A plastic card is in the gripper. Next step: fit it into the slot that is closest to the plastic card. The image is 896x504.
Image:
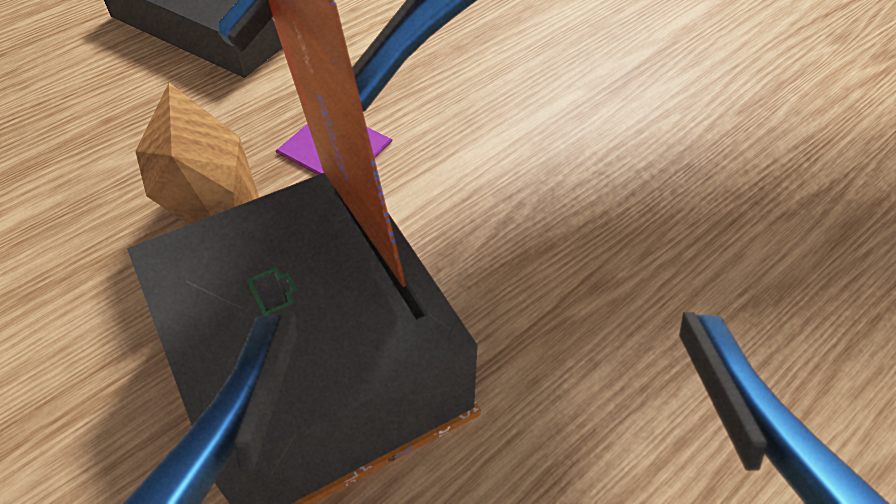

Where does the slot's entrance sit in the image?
(375, 246)
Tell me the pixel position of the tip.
(361, 224)
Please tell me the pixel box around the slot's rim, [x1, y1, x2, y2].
[333, 183, 424, 318]
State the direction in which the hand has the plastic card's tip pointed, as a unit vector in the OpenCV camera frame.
[0.10, 0.62, 0.78]
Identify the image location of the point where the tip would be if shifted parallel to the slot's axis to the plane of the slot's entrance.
(363, 234)
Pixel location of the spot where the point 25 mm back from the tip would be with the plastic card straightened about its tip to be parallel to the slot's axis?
(352, 163)
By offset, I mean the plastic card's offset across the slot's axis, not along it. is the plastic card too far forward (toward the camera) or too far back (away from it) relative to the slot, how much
too far back, 5 mm
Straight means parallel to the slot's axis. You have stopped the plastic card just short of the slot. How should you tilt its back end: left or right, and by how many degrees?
Right, 5°
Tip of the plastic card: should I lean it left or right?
Left.
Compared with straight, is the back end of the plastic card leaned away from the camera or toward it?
Away from the camera
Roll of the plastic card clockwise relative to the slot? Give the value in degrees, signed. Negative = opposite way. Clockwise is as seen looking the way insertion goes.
-1
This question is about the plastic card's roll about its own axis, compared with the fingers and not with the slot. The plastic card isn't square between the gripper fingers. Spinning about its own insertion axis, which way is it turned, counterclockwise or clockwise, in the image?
clockwise
